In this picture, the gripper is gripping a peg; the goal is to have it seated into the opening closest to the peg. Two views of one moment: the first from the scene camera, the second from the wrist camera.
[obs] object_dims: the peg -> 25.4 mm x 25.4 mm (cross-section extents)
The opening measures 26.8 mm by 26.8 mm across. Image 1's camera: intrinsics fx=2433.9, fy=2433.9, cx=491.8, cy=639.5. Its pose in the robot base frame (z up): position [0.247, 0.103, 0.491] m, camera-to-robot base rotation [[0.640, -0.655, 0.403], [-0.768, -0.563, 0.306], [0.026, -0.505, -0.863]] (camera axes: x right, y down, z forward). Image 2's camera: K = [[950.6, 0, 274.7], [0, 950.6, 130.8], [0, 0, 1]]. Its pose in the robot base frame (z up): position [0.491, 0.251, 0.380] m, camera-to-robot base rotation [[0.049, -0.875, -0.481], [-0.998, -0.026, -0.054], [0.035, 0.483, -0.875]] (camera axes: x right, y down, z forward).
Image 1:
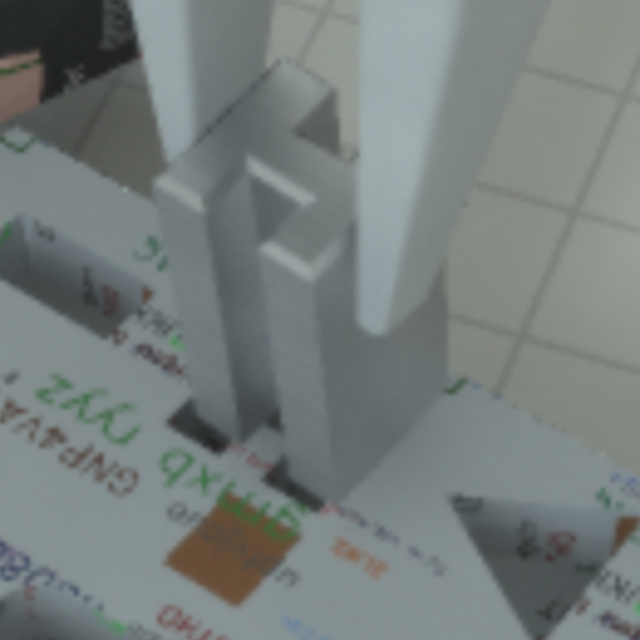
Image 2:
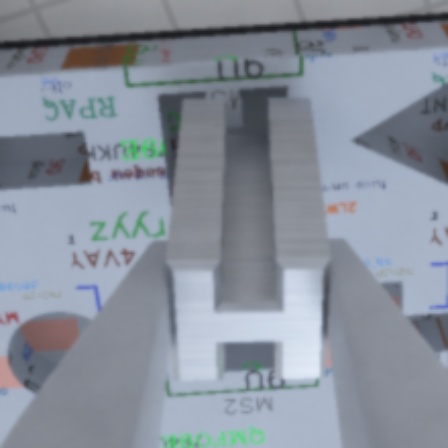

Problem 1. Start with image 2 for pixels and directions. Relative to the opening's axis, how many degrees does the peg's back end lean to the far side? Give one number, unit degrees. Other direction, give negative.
6
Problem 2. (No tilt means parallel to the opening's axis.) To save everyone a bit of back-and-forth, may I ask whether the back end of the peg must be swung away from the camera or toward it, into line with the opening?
Toward
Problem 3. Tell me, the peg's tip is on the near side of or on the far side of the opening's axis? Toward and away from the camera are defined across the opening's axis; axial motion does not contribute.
near side
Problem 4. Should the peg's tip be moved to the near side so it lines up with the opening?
no
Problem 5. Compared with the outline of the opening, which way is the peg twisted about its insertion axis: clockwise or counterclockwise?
It's twisted clockwise.
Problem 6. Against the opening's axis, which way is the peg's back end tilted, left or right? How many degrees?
0°
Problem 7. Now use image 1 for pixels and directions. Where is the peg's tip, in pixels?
(323, 406)
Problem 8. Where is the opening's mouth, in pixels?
(295, 408)
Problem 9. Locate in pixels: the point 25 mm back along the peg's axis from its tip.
(312, 300)
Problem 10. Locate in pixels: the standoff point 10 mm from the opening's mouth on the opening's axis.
(295, 363)
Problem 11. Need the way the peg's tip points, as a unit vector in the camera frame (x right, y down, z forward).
[0.00, 0.48, 0.88]
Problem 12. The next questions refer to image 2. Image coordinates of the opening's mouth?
(227, 149)
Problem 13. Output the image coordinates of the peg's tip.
(247, 148)
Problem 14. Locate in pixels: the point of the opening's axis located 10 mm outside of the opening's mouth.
(227, 170)
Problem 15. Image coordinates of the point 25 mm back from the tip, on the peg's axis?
(248, 220)
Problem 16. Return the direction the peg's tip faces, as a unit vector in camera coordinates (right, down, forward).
[-0.03, -0.52, 0.86]
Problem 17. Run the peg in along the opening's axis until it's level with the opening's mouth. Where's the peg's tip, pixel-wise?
(247, 143)
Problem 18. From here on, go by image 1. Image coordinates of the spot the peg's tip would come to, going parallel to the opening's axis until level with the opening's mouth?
(323, 417)
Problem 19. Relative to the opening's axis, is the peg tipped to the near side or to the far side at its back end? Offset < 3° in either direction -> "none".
near side
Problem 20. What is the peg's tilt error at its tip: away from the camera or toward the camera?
The tip is off by 5° away from the camera.
